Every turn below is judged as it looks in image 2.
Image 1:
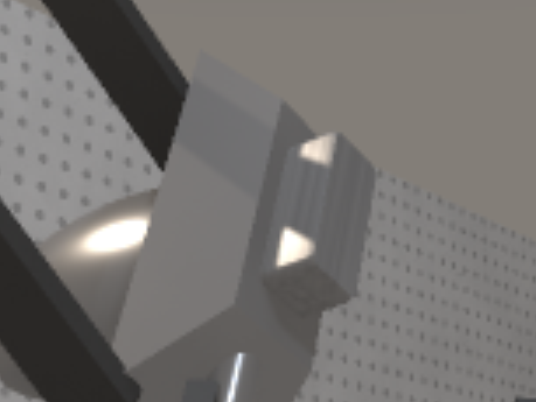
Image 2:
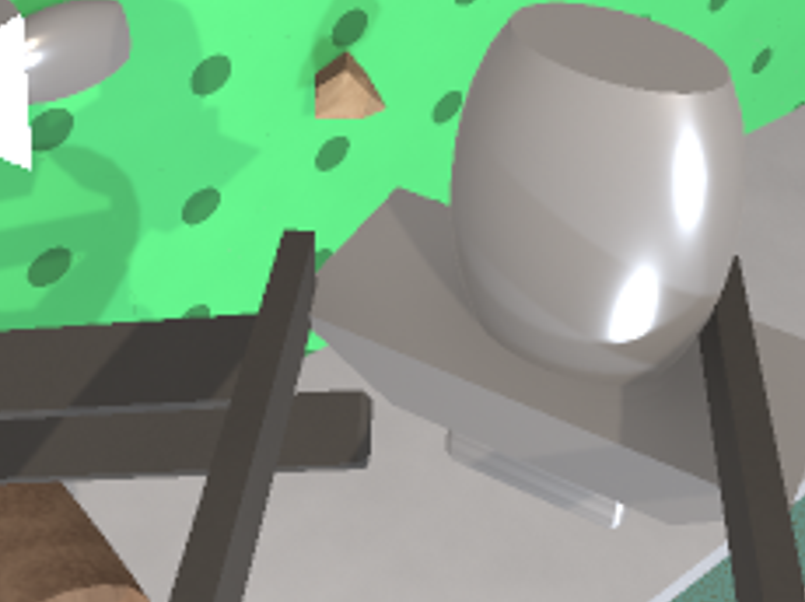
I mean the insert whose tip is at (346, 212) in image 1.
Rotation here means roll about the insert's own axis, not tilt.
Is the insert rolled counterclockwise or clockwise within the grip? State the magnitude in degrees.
clockwise, 23°
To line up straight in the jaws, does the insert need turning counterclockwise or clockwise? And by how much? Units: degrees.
counterclockwise, 23°
